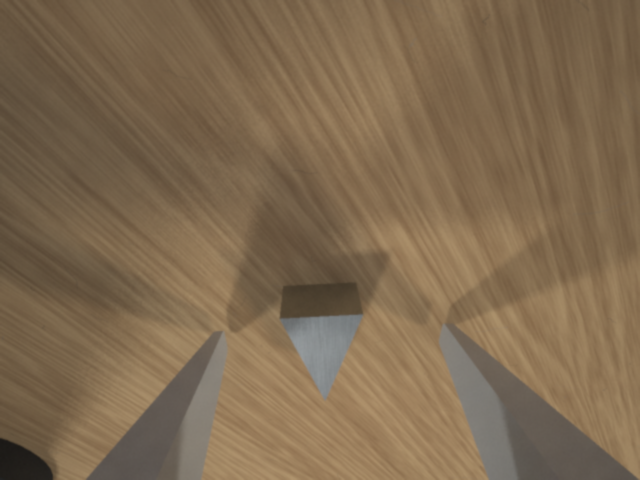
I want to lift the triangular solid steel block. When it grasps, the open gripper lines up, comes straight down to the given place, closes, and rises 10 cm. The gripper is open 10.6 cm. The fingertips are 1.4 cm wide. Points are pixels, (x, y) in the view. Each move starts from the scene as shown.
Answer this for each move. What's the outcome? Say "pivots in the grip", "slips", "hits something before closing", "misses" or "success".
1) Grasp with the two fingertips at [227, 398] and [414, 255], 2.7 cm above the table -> misses
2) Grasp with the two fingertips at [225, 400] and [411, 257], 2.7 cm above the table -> misses
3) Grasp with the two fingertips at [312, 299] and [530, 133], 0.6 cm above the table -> hits something before closing
